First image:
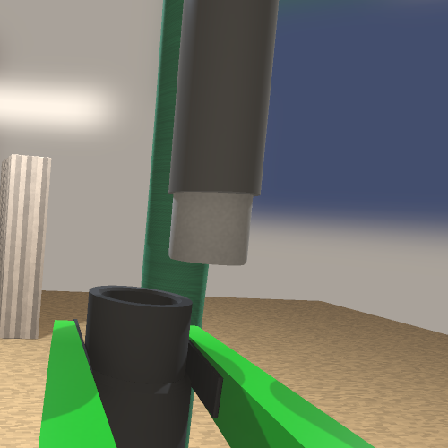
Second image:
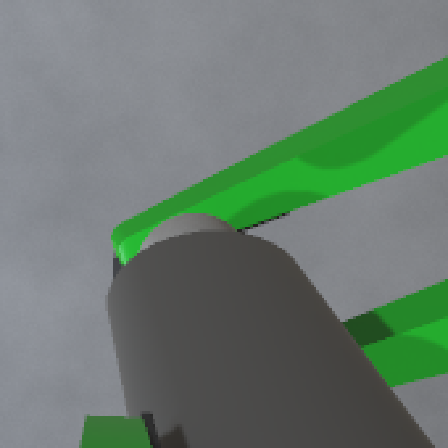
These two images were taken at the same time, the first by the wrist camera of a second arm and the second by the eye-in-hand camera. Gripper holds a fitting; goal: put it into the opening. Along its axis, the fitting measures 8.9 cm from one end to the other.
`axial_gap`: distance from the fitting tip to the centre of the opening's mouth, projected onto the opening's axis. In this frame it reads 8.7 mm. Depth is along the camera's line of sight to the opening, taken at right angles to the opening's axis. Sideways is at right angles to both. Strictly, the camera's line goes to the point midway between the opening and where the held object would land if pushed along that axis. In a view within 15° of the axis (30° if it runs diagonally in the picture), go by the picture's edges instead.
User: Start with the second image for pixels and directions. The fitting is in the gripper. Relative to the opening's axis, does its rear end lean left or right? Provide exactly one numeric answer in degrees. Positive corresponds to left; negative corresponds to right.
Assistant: 1

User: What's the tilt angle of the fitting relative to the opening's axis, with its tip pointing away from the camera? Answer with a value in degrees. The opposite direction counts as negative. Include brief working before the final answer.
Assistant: Tip at (192, 266)
50 mm back along its center line: (254, 403)
If it were straight, that would be at (257, 395)
The difference has a component of 5.5 px away from the camera
At about 9.25 px/mm, that's 5.5 / 9.25 = 0.6 mm
Its rear end leans asin(0.6 / 50) = 1° that way, so its tip points toward the camera
Answer: -1

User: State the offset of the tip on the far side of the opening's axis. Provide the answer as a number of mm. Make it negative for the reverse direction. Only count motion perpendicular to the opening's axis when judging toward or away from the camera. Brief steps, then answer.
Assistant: The second image: tip at (192, 266), opening at (215, 337)
The first image: tip at (206, 260), opening at (139, 295)
Let g be the gap along the axis, d the offset away from the second image's camera, and s the offset to the right in the second image
s ≈ 1.5 mm
In the second image it looks -10.2 mm out along the axis: 0.34 g + 0.94 d - 0.01 s = -10.2
In the first image it looks 9.3 mm out along the axis: 0.98 g - 0.07 d - 0.17 s = 9.3
Solving: g = 8.8 mm, d = -14.0 mm
Answer: -14.0
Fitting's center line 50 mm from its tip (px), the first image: (226, 28)
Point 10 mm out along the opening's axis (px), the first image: (143, 250)
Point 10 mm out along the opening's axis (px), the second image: (226, 360)
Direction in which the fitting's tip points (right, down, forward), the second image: [0.00, -0.23, 0.97]
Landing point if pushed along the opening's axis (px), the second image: (184, 251)
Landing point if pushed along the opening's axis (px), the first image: (202, 299)
